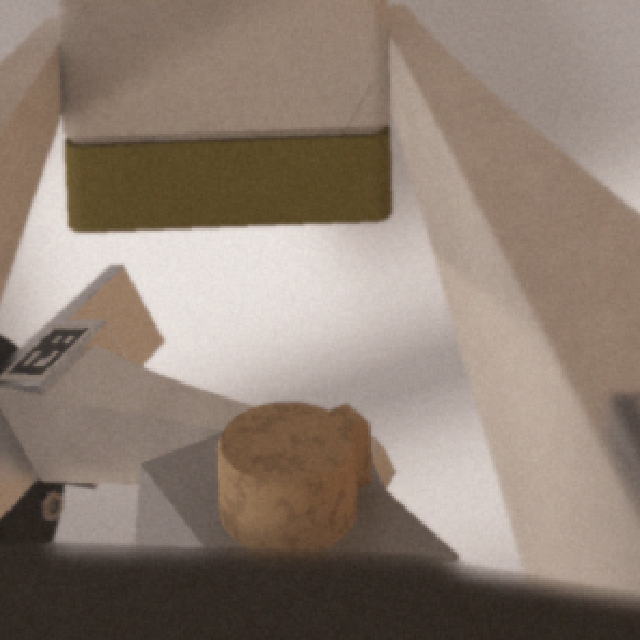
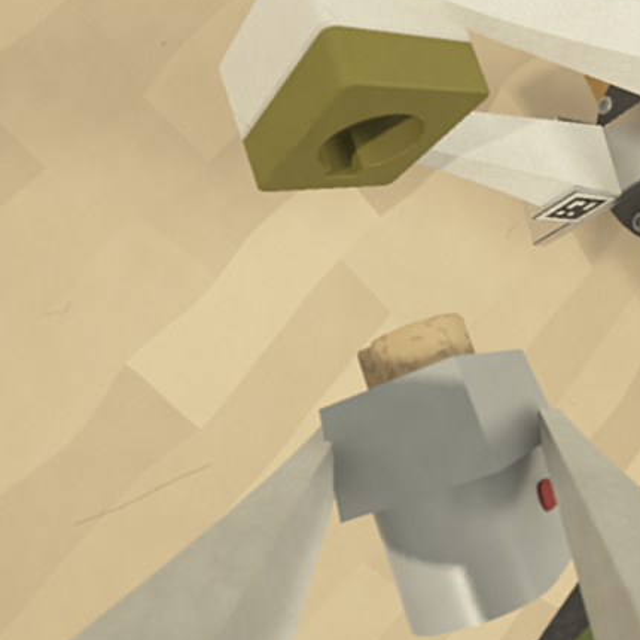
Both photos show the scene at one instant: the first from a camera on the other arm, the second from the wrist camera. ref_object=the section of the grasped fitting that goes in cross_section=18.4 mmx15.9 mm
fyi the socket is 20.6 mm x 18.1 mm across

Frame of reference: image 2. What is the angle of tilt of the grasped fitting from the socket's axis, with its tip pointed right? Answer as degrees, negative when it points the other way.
0

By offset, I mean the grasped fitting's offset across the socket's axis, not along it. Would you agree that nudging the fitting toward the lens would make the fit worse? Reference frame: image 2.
No

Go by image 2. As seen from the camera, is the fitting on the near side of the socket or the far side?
far

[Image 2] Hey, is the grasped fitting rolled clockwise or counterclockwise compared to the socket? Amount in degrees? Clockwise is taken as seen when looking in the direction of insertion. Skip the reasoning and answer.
clockwise, 30°
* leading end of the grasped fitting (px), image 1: (285, 439)
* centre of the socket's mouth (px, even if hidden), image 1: (232, 179)
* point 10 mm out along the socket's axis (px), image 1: (235, 266)
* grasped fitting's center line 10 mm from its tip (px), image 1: (288, 523)
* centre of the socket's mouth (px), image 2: (372, 144)
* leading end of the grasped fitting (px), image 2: (415, 329)
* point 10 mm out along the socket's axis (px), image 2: (391, 200)
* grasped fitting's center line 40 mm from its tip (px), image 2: (498, 571)
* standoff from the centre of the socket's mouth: 30.6 mm
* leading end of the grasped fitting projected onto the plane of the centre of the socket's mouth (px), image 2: (356, 159)
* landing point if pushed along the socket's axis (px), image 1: (277, 177)
